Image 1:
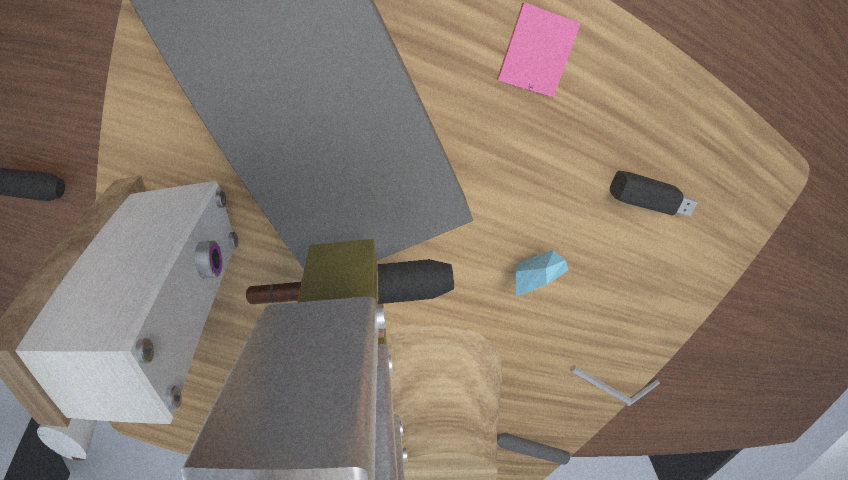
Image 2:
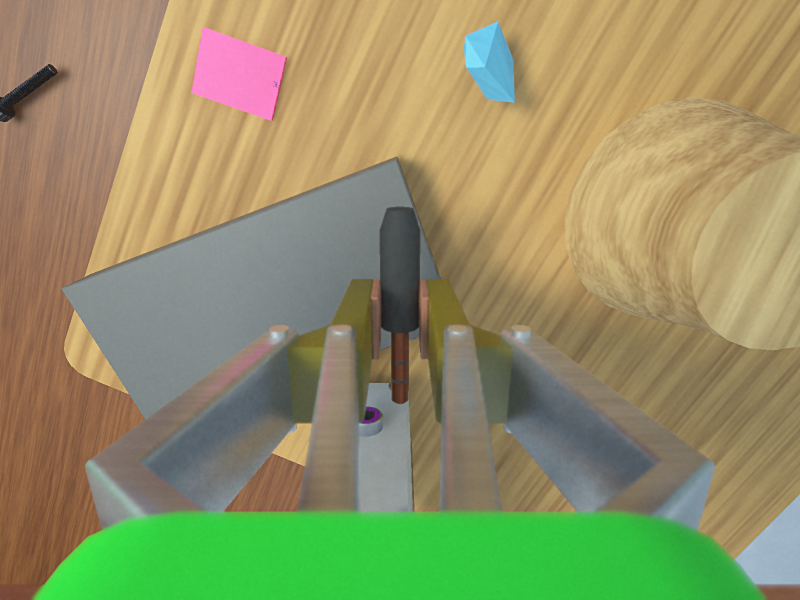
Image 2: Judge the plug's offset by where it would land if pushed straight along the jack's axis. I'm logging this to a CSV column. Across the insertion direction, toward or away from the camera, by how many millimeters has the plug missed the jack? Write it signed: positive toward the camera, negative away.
5.7
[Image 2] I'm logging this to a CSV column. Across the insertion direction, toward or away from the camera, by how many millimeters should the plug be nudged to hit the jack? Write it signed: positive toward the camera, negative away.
-5.7
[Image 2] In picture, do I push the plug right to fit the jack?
No
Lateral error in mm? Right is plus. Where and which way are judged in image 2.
12.7 mm
